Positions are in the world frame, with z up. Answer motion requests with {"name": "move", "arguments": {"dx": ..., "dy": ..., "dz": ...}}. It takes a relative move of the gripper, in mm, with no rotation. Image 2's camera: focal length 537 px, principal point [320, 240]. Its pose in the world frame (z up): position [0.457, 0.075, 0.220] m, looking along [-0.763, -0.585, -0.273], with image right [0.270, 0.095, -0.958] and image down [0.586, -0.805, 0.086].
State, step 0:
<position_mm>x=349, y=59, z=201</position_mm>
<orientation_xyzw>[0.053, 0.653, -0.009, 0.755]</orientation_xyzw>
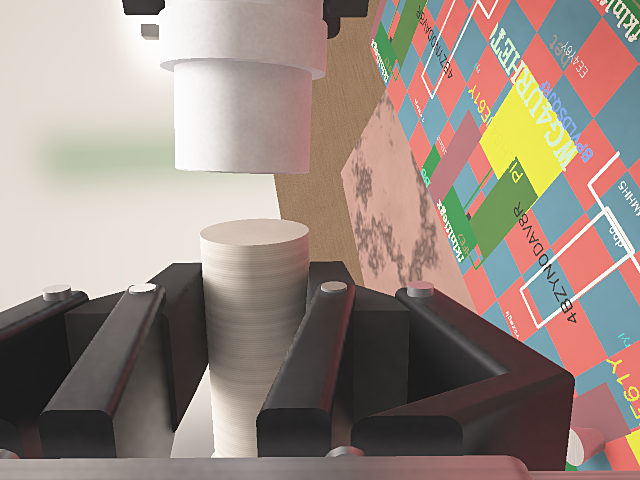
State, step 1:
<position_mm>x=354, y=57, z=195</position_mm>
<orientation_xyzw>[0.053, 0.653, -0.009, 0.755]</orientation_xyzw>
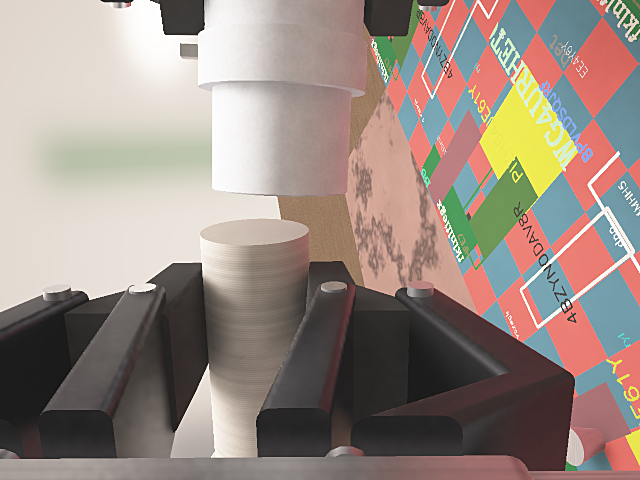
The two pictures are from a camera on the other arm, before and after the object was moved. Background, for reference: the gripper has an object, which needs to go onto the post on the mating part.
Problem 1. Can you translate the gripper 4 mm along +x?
{"name": "move", "arguments": {"dx": 4, "dy": 0, "dz": 0}}

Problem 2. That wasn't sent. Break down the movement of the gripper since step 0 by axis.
x=5, y=-2, z=-6
